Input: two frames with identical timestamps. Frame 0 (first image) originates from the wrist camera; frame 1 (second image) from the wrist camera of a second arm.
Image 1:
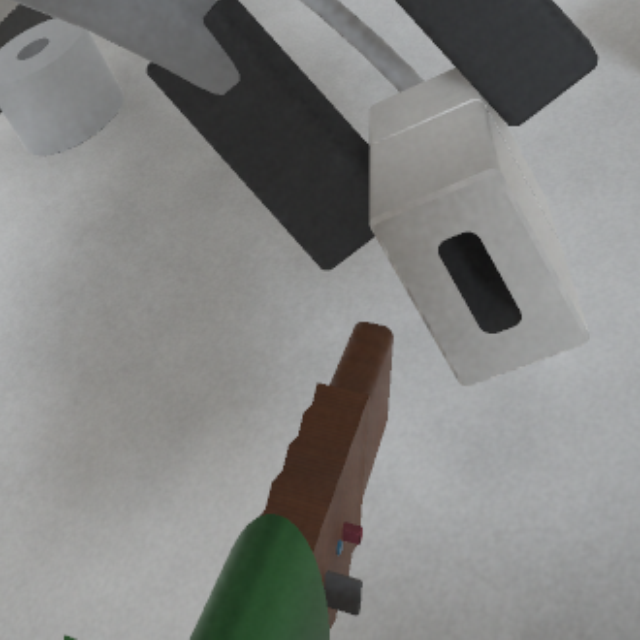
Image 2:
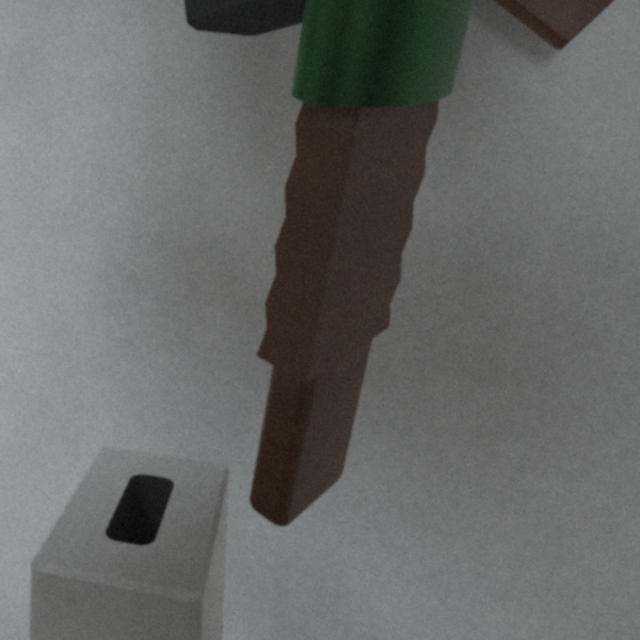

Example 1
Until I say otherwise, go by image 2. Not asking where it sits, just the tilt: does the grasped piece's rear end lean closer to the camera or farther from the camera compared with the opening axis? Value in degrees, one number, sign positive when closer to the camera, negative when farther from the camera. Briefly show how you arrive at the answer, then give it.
If it were straight, the grasped piece would be seen about 62° from end-on
It's seen about 51° from end-on
Its rear end leans 62 - 51 = 11° closer to the camera, so its tip points farther from the camera
Answer: 11

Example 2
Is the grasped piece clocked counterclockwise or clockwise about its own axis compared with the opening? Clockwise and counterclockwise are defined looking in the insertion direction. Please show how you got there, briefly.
Across its tip, its midline runs from (279, 477) to (314, 501)
Matched to the opening, that would run from (275, 483) to (317, 494)
So it's rolled about 31° clockwise
Answer: clockwise

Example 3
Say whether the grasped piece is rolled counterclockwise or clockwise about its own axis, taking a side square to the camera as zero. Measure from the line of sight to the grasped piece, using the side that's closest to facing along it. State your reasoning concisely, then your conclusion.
Across its tip, its midline runs from (279, 477) to (314, 501)
Square to the camera, that would run from (275, 482) to (317, 496)
So it's rolled about 25° clockwise
Answer: clockwise
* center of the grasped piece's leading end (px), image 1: (371, 371)
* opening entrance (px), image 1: (479, 283)
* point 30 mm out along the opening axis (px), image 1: (531, 580)
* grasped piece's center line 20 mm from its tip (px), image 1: (316, 522)
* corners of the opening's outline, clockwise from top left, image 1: (432, 244), (474, 227), (526, 322), (485, 337)
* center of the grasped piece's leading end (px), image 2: (296, 489)
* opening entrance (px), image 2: (141, 506)
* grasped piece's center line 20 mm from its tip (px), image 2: (344, 251)
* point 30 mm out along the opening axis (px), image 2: (154, 115)
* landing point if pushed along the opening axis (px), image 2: (295, 511)
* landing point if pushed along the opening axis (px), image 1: (371, 358)

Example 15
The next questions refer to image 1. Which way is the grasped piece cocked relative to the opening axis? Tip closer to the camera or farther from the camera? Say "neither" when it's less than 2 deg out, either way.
farther

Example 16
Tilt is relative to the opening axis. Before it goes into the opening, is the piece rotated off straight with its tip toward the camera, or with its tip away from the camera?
It's rotated with its tip away from the camera.
